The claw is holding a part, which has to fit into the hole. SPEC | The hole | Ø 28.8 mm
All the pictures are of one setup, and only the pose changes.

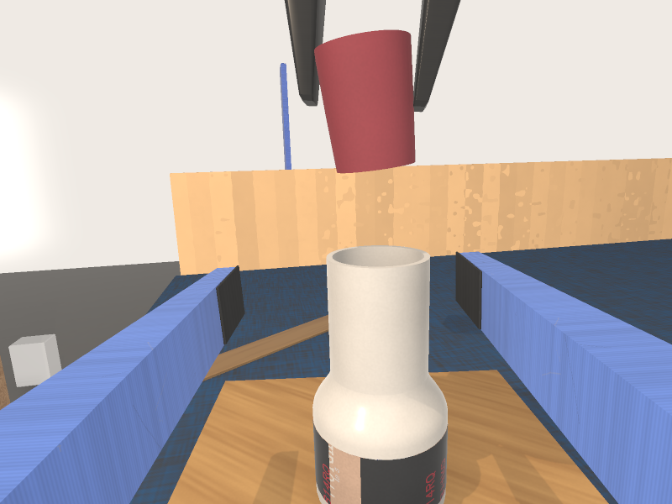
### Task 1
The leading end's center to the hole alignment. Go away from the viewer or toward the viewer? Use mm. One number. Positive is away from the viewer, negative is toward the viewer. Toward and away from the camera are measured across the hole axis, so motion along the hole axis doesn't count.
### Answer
-13.6
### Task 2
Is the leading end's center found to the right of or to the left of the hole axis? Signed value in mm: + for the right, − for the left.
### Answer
-0.4
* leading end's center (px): (375, 166)
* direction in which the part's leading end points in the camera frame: [0.14, 0.96, 0.26]

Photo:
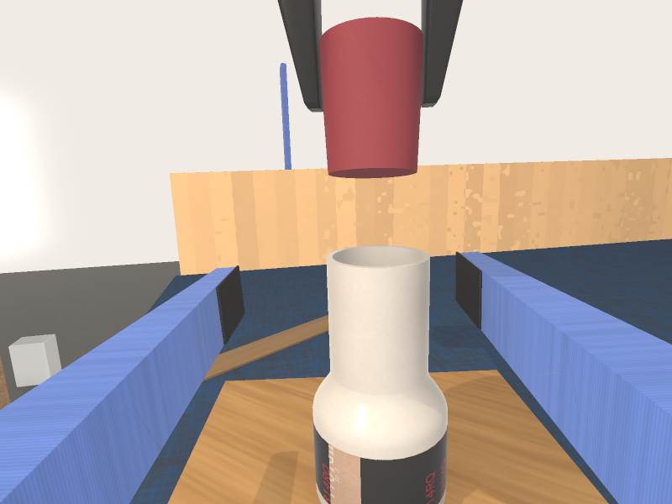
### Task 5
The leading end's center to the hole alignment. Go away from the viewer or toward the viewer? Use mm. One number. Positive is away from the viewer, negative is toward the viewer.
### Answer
2.0
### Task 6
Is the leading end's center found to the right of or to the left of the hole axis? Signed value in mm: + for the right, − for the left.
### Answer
-1.4
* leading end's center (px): (372, 173)
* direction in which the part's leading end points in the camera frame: [0.02, 1.00, 0.07]

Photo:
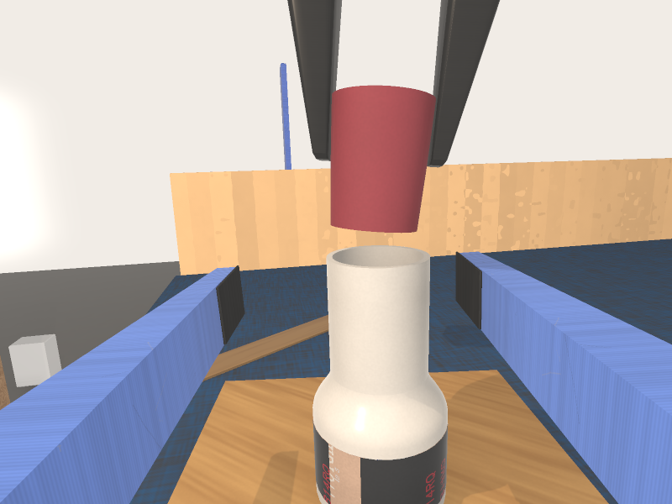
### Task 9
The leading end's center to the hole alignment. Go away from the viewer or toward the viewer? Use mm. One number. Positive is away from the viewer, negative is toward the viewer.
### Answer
2.3
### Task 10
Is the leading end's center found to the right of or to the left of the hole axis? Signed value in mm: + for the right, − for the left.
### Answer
-1.2
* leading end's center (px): (373, 227)
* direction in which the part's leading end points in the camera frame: [-0.06, 0.99, 0.15]

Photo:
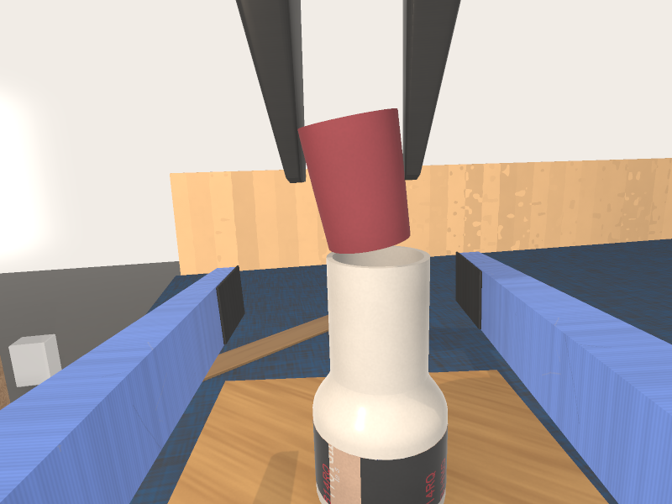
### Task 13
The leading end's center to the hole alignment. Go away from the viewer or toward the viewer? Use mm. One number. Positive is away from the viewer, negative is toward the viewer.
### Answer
-2.5
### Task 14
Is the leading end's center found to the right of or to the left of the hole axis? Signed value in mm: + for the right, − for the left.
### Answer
-2.6
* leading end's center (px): (369, 240)
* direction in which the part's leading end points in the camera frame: [0.19, 0.95, 0.24]

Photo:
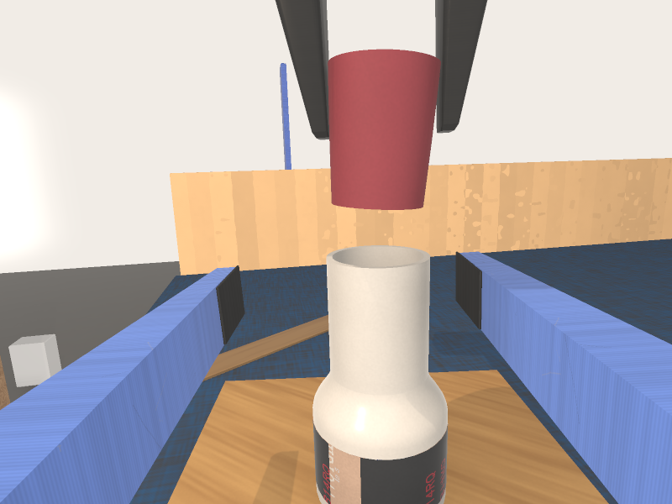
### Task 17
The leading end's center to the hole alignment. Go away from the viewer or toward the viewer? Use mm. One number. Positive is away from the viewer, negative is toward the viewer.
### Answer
7.4
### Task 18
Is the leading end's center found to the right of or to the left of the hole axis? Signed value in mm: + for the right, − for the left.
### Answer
-0.1
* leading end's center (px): (377, 204)
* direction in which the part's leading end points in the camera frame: [-0.03, 0.98, 0.21]

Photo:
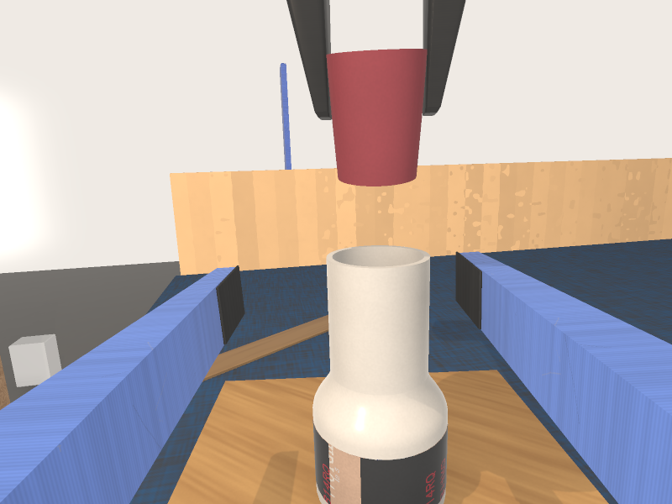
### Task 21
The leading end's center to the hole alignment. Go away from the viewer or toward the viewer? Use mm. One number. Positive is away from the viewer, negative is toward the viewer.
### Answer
-14.2
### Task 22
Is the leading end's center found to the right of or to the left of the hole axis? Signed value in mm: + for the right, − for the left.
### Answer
0.0
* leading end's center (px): (376, 176)
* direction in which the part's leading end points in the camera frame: [0.04, 0.92, 0.39]

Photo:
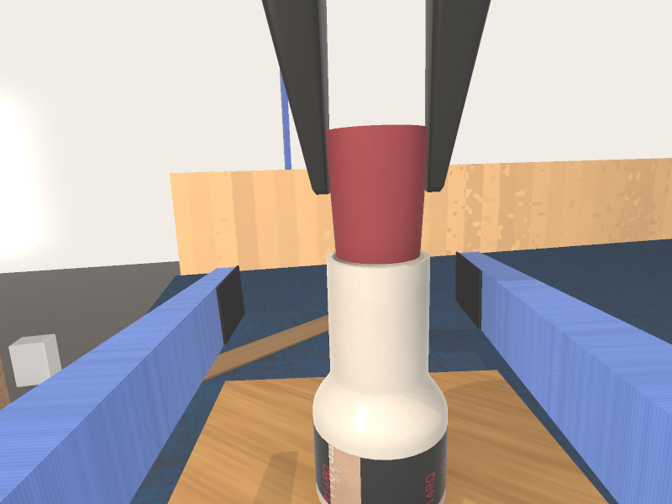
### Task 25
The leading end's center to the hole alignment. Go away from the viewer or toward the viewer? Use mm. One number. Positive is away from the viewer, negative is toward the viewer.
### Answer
0.0
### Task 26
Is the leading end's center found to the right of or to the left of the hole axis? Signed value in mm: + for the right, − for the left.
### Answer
0.0
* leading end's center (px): (377, 254)
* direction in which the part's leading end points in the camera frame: [0.03, 0.98, 0.20]

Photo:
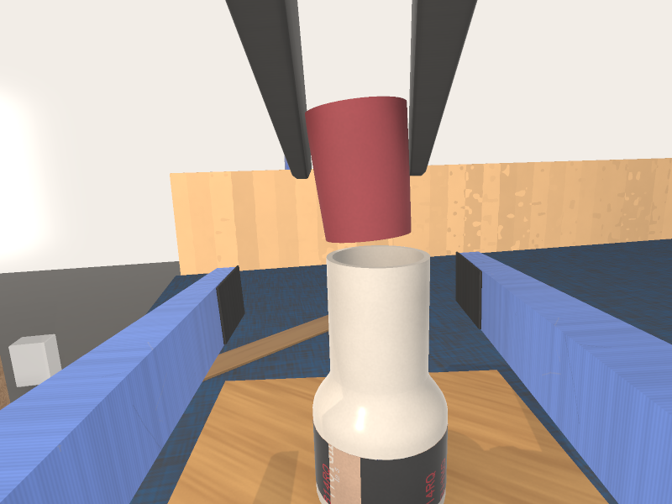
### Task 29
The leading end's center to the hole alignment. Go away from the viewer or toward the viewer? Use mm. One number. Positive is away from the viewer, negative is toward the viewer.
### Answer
1.7
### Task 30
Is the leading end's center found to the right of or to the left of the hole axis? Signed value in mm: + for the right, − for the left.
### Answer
-2.9
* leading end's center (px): (368, 235)
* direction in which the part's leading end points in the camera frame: [0.11, 0.98, 0.15]
